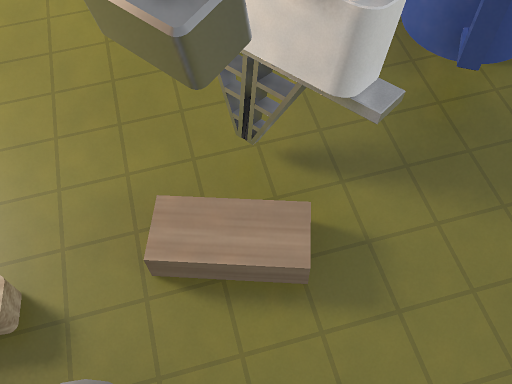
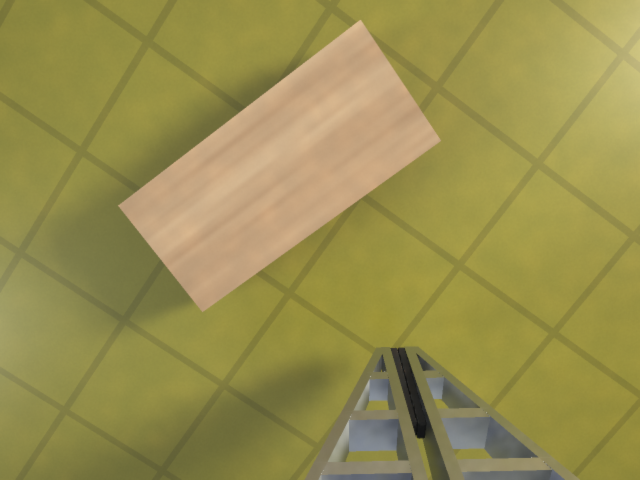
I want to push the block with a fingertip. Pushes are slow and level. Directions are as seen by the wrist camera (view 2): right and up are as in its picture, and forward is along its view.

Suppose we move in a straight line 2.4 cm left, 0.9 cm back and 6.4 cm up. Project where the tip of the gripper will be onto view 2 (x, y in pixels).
[311, 117]

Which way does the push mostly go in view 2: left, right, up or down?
up

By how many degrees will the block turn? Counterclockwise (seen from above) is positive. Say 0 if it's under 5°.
35

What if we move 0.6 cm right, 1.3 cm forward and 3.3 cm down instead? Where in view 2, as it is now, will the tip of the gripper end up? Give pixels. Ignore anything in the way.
[408, 446]

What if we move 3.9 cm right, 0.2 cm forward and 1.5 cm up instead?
[532, 299]

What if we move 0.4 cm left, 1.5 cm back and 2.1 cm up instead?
[390, 283]

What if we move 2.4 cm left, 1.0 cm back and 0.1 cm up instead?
[310, 359]
